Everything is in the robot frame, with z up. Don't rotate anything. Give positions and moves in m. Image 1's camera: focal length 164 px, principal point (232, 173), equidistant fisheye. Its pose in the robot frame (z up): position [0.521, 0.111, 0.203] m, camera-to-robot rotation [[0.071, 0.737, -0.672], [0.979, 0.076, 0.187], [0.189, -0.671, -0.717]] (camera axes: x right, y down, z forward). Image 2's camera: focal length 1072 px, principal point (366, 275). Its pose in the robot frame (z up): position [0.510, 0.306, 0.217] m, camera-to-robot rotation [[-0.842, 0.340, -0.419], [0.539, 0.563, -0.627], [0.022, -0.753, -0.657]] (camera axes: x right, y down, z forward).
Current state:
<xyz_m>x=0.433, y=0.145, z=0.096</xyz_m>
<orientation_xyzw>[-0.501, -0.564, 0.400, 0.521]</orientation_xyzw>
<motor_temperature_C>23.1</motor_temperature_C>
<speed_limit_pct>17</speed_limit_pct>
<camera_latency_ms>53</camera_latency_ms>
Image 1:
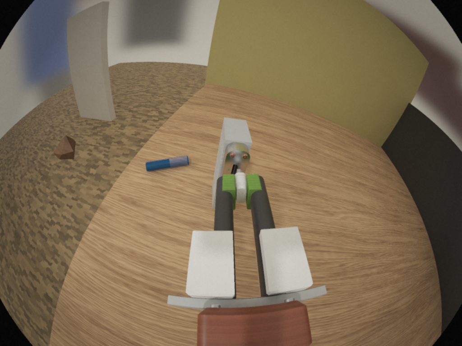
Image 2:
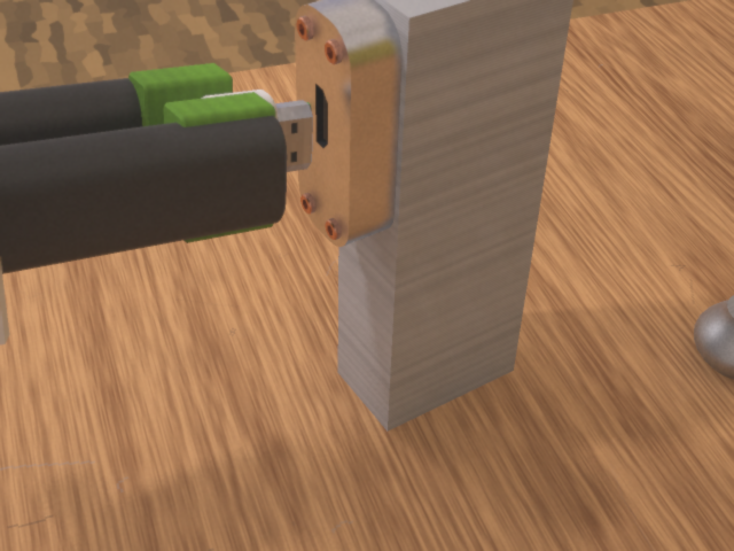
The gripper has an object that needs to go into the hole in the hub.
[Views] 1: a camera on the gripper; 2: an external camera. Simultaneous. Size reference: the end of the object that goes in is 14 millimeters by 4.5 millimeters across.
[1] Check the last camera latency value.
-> 53 ms
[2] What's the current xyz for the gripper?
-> x=0.433, y=0.145, z=0.096
